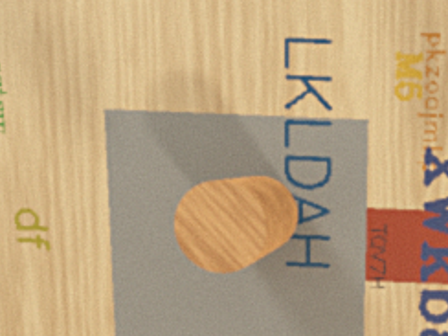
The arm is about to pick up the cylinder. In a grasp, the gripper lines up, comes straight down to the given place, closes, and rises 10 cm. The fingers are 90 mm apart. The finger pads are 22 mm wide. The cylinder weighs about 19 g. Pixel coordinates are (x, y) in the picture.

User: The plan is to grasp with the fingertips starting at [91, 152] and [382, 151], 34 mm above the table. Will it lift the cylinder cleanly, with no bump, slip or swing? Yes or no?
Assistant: No
